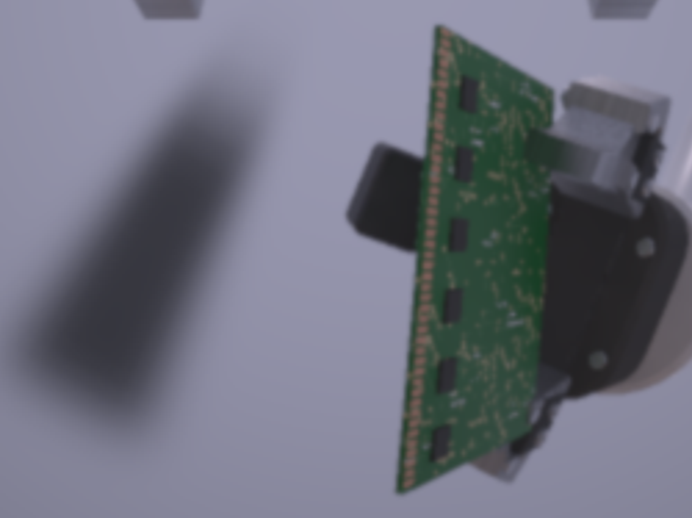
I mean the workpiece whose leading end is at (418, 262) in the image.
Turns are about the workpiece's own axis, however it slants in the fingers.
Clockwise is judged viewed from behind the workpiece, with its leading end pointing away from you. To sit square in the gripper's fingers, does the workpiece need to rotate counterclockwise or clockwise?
Counterclockwise

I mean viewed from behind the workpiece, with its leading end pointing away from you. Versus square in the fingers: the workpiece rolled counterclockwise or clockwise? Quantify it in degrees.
18° clockwise

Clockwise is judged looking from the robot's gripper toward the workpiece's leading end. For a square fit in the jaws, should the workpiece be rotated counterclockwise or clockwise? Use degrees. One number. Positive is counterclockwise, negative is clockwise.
18

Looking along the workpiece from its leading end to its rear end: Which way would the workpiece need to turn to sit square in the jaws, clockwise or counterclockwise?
Clockwise
